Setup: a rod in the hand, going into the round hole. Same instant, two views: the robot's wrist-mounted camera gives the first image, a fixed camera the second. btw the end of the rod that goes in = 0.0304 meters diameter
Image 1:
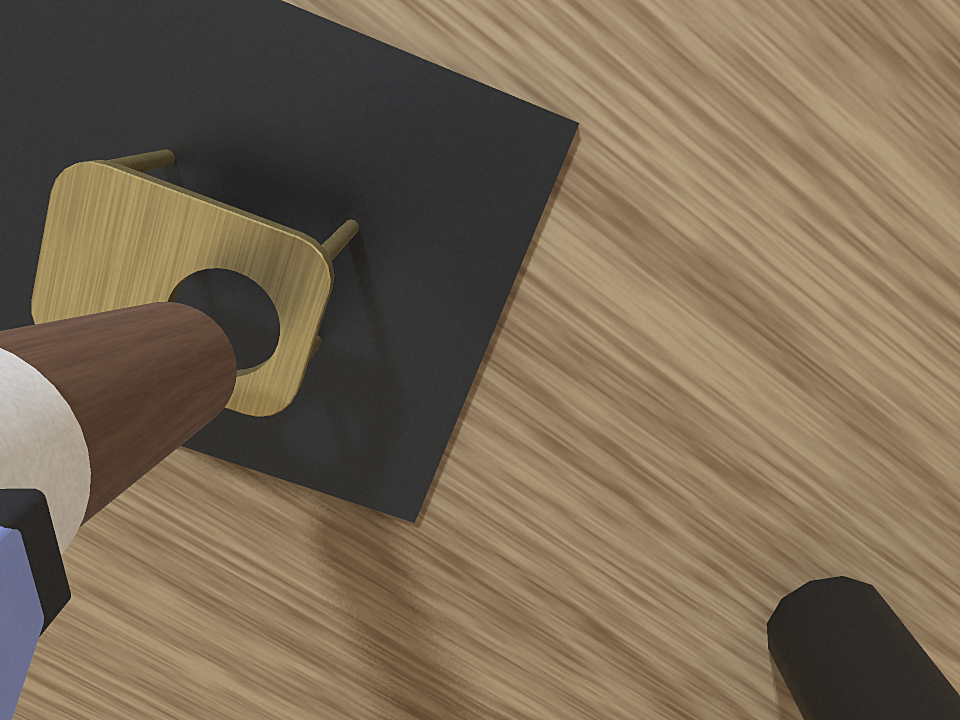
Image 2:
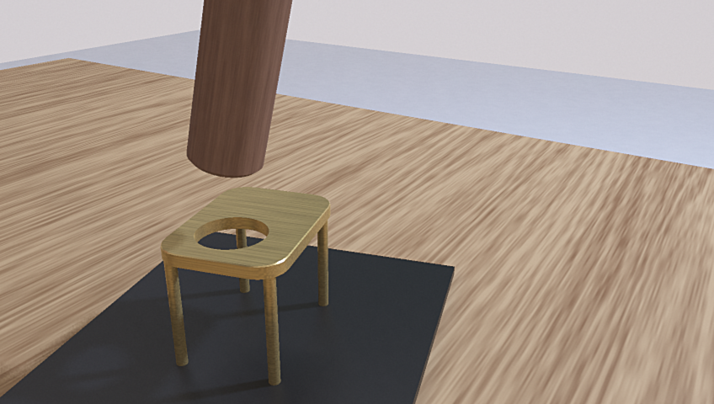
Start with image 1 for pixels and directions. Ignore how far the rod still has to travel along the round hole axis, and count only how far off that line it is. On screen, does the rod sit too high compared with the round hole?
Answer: No

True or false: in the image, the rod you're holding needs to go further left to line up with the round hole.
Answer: False

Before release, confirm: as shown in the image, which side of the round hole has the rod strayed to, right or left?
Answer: Left

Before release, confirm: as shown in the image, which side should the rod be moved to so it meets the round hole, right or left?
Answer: Right

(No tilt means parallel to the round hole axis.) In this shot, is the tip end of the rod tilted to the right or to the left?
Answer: It's tilted to the left.

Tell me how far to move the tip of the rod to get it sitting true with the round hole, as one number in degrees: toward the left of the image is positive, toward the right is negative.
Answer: -5°

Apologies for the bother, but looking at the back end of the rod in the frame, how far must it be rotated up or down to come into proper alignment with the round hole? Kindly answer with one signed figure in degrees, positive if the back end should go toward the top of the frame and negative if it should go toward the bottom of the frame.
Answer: -12°

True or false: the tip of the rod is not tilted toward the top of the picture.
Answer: True

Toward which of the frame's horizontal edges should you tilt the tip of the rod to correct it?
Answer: Toward the top edge
